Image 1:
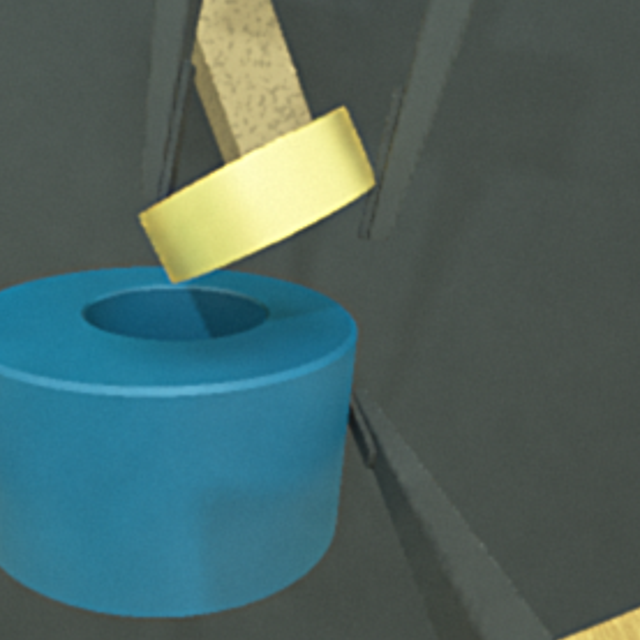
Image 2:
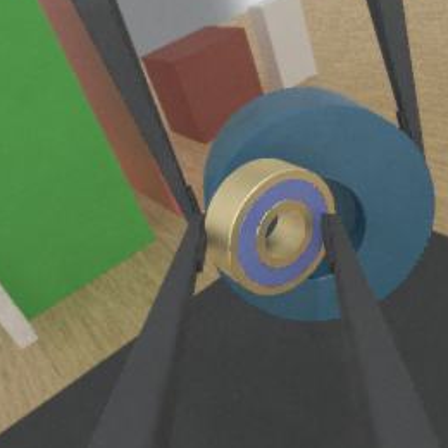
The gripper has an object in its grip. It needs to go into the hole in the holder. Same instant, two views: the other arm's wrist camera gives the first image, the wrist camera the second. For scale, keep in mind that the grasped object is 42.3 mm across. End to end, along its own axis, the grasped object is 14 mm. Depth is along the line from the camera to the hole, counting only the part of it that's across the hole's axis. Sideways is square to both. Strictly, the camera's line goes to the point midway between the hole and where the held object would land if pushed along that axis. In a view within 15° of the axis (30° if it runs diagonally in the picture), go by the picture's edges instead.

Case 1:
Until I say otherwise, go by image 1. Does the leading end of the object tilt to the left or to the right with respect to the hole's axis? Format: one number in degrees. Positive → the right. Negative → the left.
27
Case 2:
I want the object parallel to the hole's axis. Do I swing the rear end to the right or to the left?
right
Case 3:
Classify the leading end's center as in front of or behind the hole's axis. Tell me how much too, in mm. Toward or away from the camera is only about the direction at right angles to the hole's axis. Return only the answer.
19.9 mm in front
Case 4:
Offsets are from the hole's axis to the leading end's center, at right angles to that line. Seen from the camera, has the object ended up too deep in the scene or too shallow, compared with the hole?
Too shallow
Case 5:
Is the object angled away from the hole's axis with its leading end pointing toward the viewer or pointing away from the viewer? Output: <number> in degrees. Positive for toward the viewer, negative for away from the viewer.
8
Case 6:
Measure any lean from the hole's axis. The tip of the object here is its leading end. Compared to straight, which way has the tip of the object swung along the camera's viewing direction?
Toward the camera
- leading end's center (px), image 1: [269, 232]
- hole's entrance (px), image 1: [174, 309]
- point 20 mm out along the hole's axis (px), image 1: [175, 223]
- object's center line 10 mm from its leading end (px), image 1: [247, 184]
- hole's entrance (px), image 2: [312, 231]
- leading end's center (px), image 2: [259, 219]
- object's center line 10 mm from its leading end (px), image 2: [277, 229]
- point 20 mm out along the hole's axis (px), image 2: [324, 253]
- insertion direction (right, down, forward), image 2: [-0.11, -0.37, 0.92]
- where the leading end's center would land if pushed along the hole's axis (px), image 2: [252, 198]
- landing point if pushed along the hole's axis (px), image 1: [263, 339]
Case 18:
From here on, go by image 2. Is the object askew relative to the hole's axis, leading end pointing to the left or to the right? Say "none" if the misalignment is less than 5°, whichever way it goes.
left
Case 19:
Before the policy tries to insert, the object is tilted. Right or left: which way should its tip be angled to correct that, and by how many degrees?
Right, 26 degrees
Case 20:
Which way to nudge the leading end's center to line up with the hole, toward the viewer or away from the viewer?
away
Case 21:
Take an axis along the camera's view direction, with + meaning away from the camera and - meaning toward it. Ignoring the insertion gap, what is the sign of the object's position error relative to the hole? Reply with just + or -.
-
